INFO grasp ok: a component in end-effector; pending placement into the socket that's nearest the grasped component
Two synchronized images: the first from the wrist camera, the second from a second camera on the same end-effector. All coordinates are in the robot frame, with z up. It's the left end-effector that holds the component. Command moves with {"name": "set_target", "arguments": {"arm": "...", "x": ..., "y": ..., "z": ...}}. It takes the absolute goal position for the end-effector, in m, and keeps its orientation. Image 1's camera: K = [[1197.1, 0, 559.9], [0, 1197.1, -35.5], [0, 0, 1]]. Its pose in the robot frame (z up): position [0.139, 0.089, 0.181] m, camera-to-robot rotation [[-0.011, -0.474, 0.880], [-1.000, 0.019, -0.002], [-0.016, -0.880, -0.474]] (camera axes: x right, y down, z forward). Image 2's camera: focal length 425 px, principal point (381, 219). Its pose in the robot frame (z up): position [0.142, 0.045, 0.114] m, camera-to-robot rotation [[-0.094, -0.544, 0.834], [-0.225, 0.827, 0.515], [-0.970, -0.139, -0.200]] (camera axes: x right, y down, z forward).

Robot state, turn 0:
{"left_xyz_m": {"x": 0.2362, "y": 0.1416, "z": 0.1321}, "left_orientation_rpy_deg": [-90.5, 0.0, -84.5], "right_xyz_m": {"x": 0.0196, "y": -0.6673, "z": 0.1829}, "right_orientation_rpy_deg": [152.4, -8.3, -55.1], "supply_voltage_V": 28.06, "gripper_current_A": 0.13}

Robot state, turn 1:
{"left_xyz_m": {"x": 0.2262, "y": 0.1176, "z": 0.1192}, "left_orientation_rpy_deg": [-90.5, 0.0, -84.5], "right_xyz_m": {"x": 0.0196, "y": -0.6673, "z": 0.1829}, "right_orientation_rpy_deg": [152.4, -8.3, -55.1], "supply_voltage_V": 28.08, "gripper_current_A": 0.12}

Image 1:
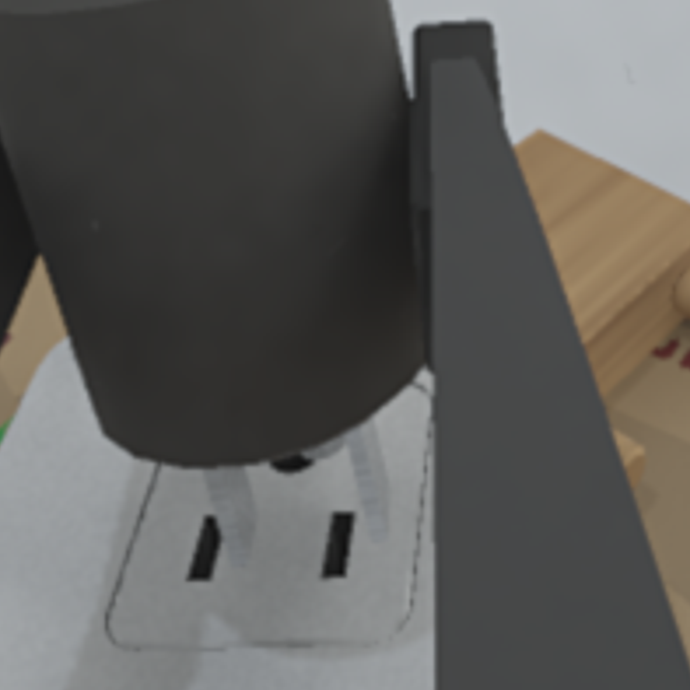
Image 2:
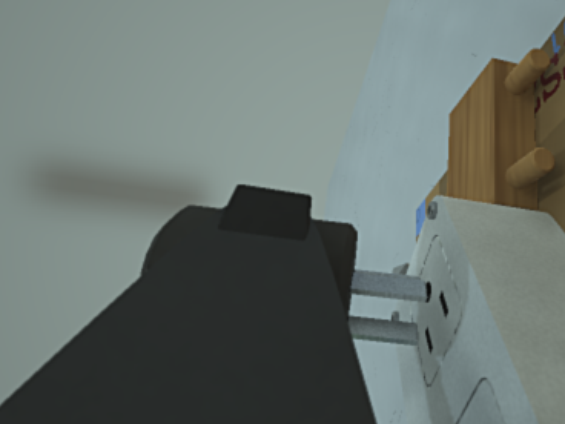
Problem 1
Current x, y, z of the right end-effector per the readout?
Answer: {"x": 0.0196, "y": -0.6673, "z": 0.1829}
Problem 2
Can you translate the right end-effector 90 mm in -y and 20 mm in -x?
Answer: {"name": "set_target", "arguments": {"arm": "right", "x": -0.0004, "y": -0.7573, "z": 0.1829}}
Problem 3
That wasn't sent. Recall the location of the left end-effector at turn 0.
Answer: {"x": 0.2362, "y": 0.1416, "z": 0.1321}
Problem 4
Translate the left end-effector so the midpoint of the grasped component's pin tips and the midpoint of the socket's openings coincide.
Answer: {"name": "set_target", "arguments": {"arm": "left", "x": 0.2289, "y": 0.1222, "z": 0.1144}}
